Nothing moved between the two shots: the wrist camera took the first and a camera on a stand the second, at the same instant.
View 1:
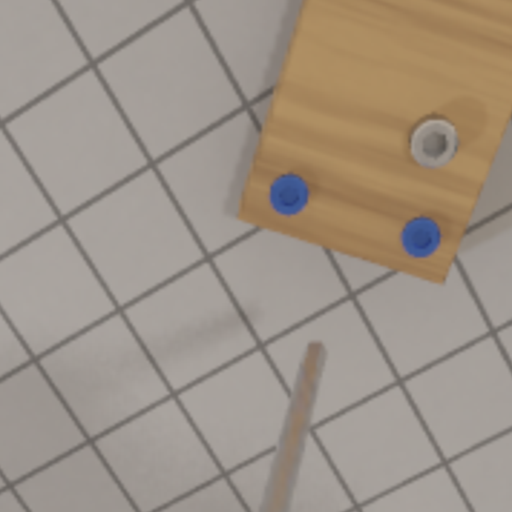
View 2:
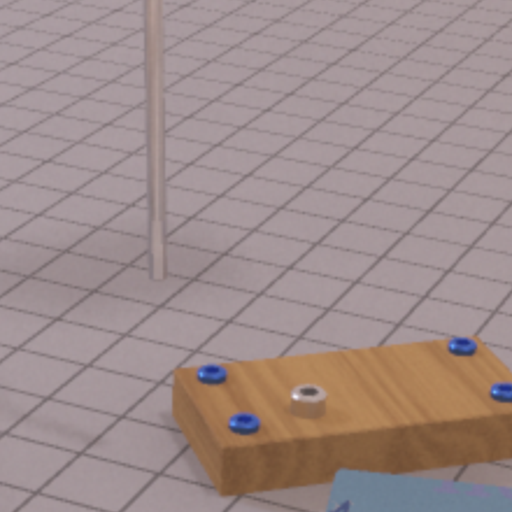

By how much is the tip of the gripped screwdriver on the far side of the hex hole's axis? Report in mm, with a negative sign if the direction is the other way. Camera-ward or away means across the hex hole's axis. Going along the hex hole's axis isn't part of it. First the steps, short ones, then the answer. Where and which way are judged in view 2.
View 2: tip at [157, 279], hex hole at [308, 391]
View 1: tip at [315, 351], hex hole at [434, 144]
Let g be the gap along the axis, d the offset away from view 2's camera, and s the offset to the right in view 2
s ≈ -25.5 mm
In view 2 it looks 16.7 mm out along the axis: 0.89 g + 0.45 d + 0.02 s = 16.7
In view 1 it looks 17.3 mm out along the axis: 0.24 g - 0.83 d - 0.5 s = 17.3
Solving: g = 19.3 mm, d = 0.1 mm
Answer: 0.1

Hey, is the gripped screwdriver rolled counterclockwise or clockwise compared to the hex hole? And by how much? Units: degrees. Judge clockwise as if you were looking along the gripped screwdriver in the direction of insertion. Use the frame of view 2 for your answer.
Hard to tell from this view: probably between 11 degrees counterclockwise and 41 degrees counterclockwise. I'd look again from closer, or from another side.

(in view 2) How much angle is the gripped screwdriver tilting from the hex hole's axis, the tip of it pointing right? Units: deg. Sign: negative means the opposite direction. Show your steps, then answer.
Tip at [157, 279]
30 mm back along its center line: [154, 91]
If it were straight, that would be at [159, 96]
The difference has a component of 5.3 px left
At about 6.52 px/mm, that's 5.3 / 6.52 = 0.8 mm
Its back end leans asin(0.8 / 30) = 2° that way, so its tip points right
Answer: 2

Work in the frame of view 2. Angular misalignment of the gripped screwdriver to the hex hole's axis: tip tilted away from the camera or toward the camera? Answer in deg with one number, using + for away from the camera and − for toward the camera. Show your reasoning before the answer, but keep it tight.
If it were straight, the gripped screwdriver would be seen about 66° from end-on
It's seen about 72° from end-on
Its back end leans 72 - 66 = 6° away from the camera, so its tip points toward the camera
Answer: -6

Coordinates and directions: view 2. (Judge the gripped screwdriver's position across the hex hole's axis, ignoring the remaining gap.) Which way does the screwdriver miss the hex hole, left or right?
left

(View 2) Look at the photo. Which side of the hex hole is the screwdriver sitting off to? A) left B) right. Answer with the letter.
A

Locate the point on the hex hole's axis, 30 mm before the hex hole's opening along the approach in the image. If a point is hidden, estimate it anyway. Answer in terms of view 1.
[456, 207]

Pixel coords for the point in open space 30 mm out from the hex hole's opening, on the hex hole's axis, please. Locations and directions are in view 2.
[318, 222]

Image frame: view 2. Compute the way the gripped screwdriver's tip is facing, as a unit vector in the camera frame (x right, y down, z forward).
[-0.01, 0.89, 0.46]

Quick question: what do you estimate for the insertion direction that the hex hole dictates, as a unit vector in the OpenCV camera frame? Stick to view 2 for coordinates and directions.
[-0.04, 0.83, 0.55]

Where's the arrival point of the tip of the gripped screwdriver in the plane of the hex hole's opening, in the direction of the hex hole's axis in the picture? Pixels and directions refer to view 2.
[157, 386]

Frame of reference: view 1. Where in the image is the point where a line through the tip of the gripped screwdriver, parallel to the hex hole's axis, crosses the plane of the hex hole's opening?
[313, 302]
